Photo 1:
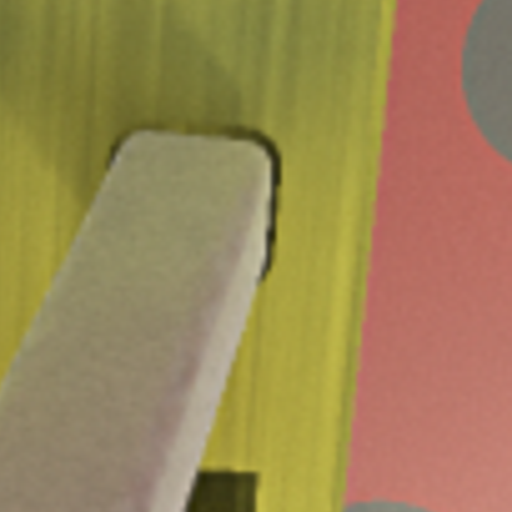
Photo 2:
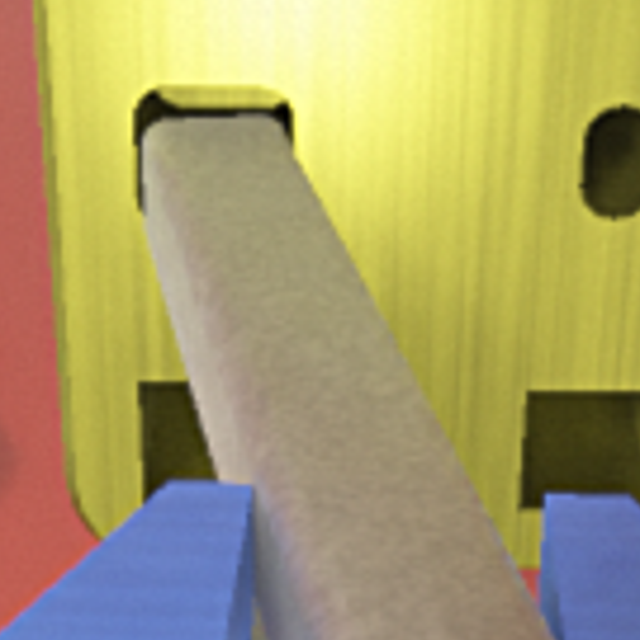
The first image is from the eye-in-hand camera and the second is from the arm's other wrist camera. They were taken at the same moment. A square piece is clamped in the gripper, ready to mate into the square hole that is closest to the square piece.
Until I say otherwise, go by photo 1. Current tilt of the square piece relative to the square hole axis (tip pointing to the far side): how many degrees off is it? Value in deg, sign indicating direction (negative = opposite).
-6.0

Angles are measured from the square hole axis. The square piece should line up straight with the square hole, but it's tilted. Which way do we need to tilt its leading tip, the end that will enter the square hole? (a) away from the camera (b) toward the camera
a

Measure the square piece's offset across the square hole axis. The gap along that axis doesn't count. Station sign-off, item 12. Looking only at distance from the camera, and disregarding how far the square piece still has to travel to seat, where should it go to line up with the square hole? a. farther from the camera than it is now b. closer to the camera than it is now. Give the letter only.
a

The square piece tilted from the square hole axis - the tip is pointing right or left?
right

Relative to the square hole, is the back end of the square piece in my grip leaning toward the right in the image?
No

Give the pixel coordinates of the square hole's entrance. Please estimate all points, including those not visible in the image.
(191, 208)

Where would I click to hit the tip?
(193, 206)

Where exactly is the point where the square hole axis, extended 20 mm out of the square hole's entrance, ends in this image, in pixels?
(197, 321)

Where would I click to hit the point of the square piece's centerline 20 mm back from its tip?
(128, 362)

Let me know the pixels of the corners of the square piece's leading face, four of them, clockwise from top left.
(121, 126), (275, 141), (263, 283), (115, 267)

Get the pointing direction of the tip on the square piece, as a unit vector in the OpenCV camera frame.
[0.23, -0.50, 0.84]

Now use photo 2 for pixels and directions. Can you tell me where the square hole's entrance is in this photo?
(215, 159)

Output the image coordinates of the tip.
(214, 184)

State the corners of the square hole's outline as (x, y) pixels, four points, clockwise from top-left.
(131, 83), (296, 85), (296, 231), (137, 230)

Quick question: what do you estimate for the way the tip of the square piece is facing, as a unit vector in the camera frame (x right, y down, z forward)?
[-0.21, -0.43, 0.88]

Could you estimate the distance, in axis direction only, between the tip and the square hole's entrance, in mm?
2 mm

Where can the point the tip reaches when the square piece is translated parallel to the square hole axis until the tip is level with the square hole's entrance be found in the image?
(215, 170)

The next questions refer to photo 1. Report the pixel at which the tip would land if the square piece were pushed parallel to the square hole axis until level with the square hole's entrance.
(192, 196)
